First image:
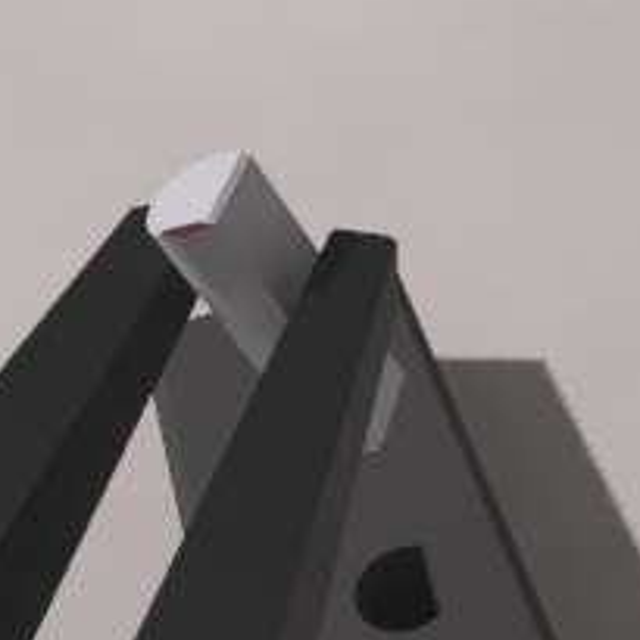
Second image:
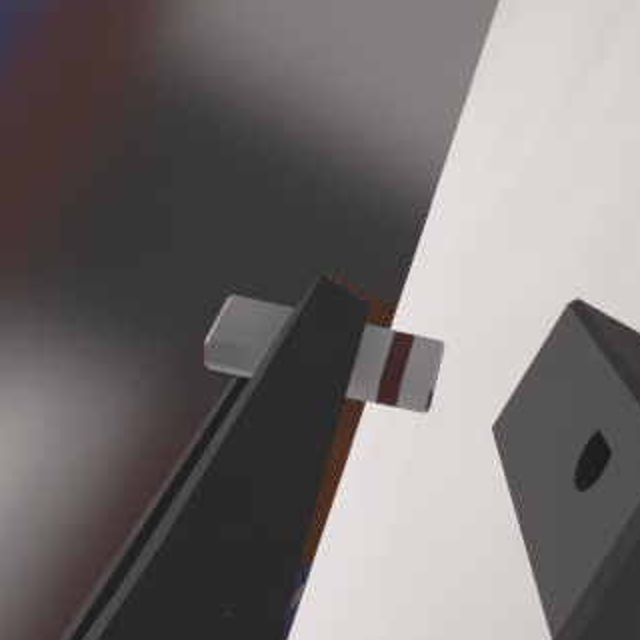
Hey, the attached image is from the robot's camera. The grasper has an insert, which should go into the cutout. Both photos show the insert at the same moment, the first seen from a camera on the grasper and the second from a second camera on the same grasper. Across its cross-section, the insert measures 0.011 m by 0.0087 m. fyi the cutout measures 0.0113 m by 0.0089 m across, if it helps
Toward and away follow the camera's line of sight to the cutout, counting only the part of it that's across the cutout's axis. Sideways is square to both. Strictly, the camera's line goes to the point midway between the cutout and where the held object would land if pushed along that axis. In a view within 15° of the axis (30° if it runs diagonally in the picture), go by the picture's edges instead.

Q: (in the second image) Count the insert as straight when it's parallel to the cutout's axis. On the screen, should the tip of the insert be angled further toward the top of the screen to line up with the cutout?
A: No

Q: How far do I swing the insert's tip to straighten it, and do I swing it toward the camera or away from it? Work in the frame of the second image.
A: 13°, away from the camera

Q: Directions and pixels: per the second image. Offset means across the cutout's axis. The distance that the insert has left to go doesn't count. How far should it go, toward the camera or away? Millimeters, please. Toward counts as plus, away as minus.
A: +0.7 mm

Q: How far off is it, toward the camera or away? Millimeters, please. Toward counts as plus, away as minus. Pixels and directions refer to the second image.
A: -0.7 mm
